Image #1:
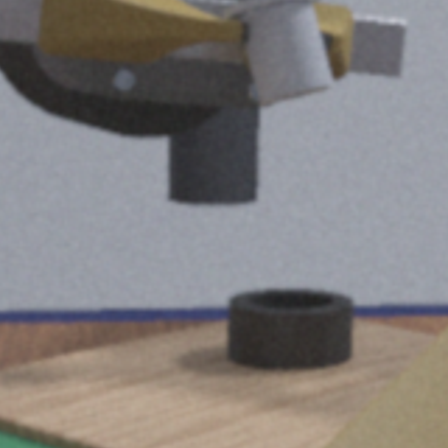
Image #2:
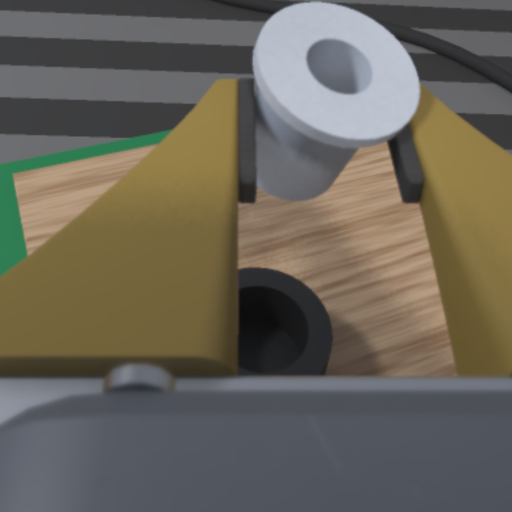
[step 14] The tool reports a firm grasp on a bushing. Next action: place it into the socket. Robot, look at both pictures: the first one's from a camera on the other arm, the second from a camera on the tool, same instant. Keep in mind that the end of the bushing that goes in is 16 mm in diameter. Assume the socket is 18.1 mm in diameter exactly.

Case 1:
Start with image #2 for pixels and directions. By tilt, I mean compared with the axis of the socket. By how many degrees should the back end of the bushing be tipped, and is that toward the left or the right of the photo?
12.9°, toward the left.
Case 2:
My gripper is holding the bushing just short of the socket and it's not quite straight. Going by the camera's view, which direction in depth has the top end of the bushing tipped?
Toward the camera
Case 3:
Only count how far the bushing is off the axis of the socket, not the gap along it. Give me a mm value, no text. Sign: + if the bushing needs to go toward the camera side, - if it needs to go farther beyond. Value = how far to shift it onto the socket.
-0.6
